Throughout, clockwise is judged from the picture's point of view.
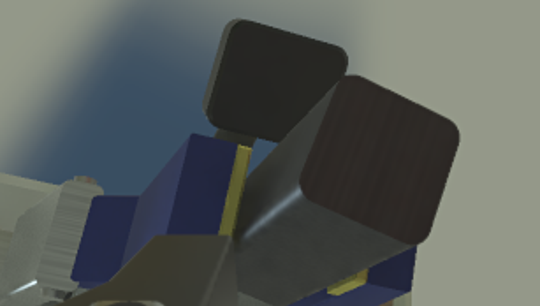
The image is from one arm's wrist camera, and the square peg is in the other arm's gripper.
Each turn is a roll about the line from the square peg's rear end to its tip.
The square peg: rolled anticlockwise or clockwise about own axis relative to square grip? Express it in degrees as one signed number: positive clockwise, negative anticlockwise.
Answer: 11
